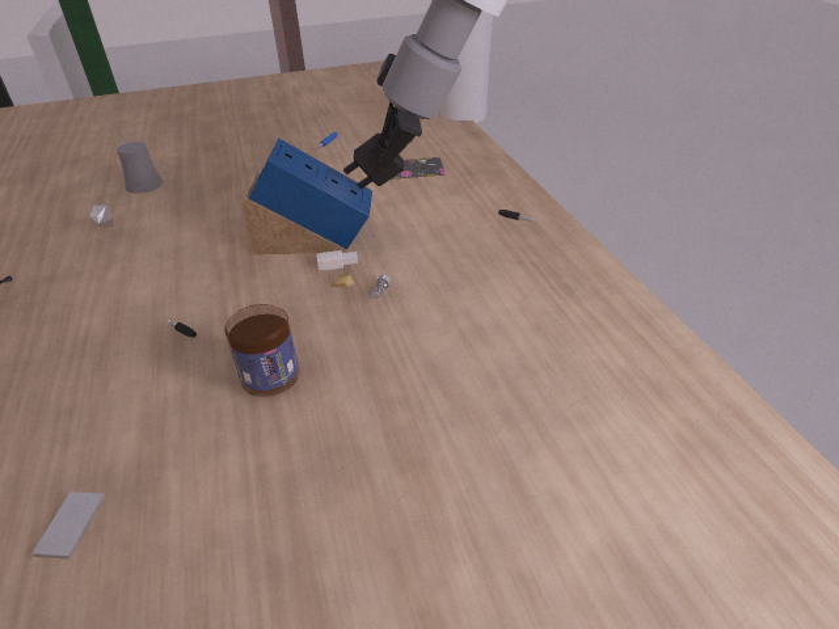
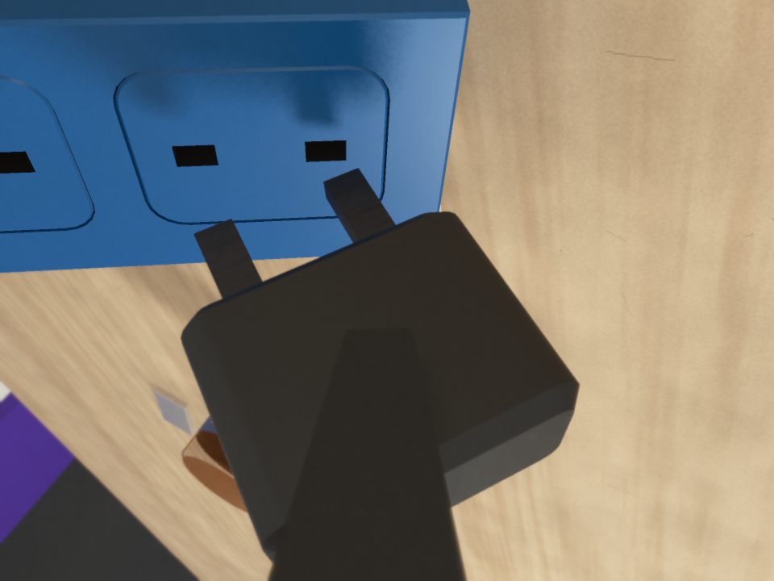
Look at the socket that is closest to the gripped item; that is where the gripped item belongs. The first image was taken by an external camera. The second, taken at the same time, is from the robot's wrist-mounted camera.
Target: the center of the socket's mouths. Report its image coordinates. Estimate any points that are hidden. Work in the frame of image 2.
[261, 153]
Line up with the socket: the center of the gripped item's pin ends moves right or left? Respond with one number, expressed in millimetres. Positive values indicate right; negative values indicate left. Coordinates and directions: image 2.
-2.9
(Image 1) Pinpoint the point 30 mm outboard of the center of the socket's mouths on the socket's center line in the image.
[358, 164]
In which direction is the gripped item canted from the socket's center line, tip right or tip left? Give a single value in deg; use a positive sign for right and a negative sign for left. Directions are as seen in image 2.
-21
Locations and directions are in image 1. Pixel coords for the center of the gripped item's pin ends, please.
[352, 179]
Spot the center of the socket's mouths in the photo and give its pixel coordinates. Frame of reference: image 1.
[344, 186]
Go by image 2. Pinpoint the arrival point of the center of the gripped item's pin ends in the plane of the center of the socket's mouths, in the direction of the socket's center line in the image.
[278, 153]
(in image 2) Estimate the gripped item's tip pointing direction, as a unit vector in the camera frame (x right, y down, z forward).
[-0.45, -0.74, 0.50]
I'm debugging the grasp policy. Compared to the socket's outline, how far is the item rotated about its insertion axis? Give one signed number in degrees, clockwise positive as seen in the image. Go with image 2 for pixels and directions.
-6°
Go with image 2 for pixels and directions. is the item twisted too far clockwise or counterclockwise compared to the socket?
counterclockwise
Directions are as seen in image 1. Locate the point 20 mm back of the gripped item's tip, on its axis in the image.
[367, 168]
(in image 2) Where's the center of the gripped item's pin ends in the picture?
[279, 205]
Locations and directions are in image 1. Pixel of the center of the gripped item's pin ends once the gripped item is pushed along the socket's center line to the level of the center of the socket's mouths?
[346, 188]
